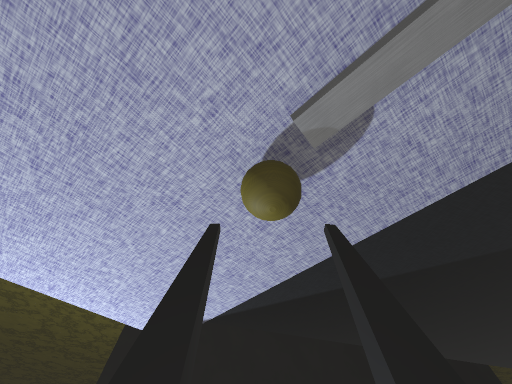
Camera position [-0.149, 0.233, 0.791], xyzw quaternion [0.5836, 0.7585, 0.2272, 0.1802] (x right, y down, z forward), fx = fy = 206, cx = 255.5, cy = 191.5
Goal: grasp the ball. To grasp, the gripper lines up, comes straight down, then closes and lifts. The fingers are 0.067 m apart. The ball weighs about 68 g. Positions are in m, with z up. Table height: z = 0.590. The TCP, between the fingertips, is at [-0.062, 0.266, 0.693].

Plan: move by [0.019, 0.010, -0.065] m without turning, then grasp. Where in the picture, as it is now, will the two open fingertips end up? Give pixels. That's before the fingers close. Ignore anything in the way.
[237, 195] and [307, 195]

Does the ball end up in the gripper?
Yes.
